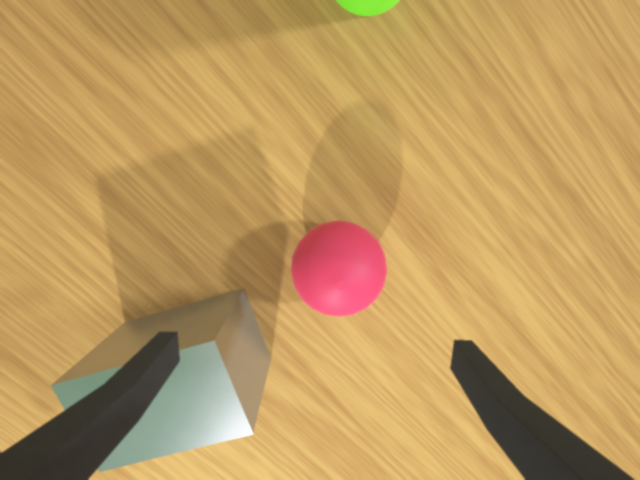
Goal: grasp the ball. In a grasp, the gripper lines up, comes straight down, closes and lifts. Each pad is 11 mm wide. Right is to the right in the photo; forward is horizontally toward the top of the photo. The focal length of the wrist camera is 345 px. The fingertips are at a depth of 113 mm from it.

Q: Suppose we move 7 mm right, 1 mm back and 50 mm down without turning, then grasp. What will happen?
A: It slips out of the fingers as they lift.
